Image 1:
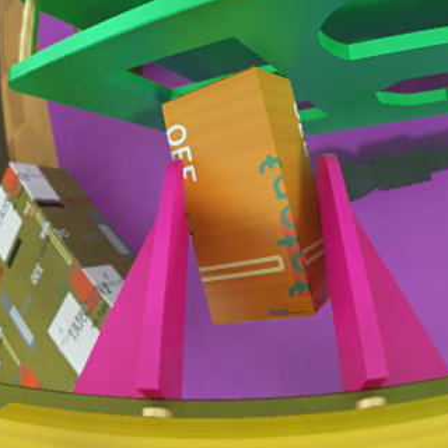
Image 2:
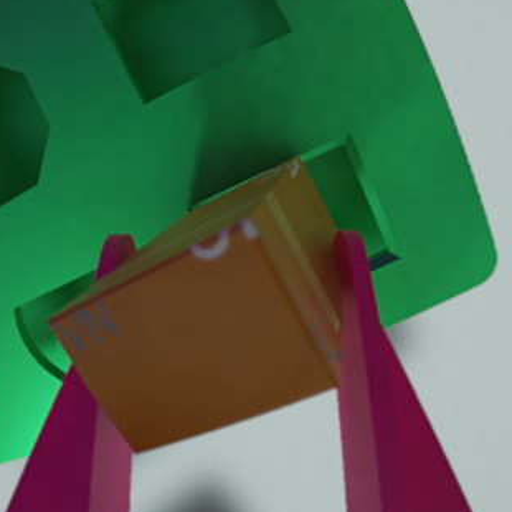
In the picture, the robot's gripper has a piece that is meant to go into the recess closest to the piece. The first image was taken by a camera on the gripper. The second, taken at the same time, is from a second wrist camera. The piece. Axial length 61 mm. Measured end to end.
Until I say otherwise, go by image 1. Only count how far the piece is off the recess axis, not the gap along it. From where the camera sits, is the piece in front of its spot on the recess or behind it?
behind
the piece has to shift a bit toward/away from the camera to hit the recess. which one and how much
toward, 2.2 mm
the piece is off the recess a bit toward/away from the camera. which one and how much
away, 2.2 mm
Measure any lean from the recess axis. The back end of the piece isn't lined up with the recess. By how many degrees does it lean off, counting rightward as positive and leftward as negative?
+9°
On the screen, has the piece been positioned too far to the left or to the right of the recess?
It has been positioned too far to the right.
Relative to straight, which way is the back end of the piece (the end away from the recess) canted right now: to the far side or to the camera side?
Far side
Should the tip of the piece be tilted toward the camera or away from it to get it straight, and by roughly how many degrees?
Away from the camera, 3°
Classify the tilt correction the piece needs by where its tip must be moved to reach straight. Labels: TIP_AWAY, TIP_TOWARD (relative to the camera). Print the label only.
TIP_AWAY
